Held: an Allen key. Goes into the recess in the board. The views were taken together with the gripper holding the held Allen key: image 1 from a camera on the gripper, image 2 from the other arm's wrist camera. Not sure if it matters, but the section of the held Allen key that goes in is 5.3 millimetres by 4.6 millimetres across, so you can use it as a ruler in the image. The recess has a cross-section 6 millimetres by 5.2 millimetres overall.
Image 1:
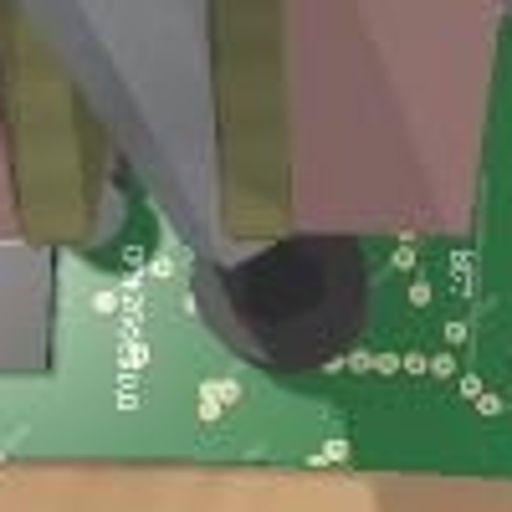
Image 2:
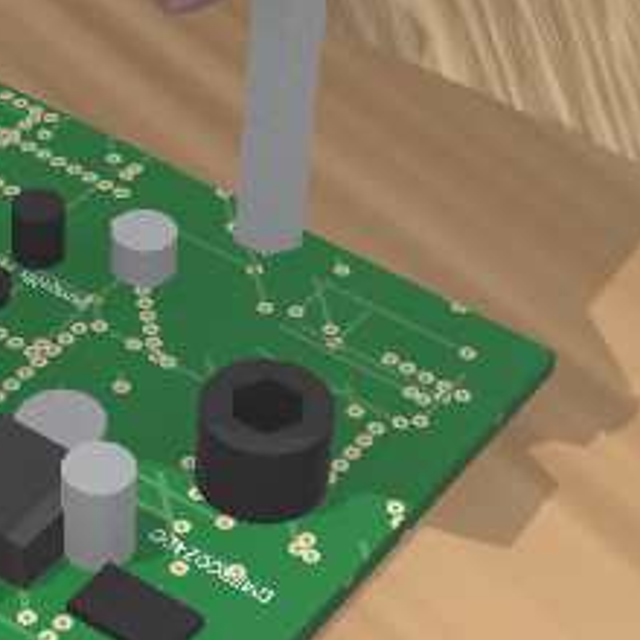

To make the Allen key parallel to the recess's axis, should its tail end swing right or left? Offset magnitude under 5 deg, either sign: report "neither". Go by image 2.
neither
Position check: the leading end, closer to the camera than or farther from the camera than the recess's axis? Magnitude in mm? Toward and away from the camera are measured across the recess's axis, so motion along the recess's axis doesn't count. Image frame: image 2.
0.5 mm closer
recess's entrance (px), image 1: [277, 278]
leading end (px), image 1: [229, 220]
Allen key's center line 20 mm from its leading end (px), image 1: [187, 131]
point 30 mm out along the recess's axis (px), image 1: [212, 182]
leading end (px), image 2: [267, 235]
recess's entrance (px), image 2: [267, 405]
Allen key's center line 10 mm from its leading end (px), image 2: [278, 114]
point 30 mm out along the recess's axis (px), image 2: [297, 70]
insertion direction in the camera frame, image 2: [-0.08, 0.74, 0.67]
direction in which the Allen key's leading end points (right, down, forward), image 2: [-0.08, 0.76, 0.64]
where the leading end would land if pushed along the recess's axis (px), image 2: [253, 408]
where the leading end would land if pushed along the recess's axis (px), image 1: [262, 267]
